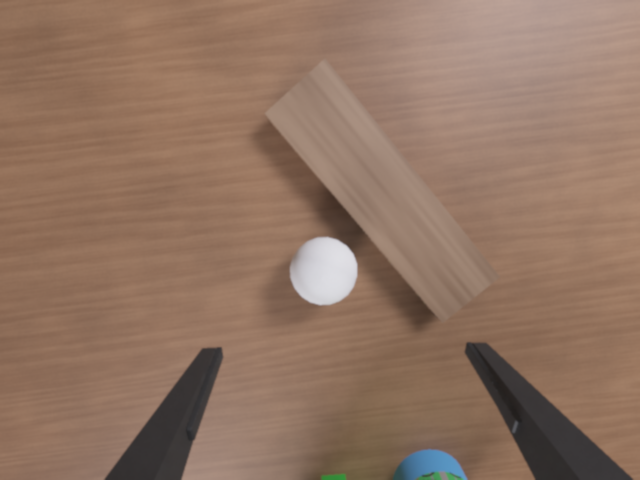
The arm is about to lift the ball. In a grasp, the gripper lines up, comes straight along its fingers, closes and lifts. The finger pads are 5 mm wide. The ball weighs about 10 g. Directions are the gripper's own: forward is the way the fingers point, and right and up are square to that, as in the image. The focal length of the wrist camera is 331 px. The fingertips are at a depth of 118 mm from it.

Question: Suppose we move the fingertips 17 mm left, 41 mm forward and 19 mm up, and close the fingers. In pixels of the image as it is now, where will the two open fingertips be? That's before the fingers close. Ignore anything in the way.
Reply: (201, 254) and (394, 251)

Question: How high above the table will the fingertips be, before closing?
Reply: 24 mm

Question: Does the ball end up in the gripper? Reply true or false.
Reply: false
